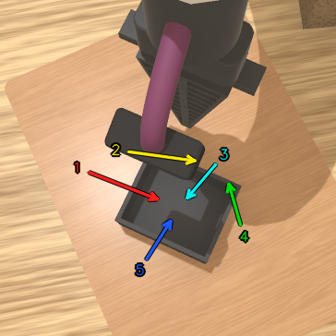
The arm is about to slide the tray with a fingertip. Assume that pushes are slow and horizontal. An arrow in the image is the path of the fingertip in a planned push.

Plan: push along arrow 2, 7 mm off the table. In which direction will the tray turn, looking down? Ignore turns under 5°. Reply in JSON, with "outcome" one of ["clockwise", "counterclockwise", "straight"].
{"outcome": "clockwise"}
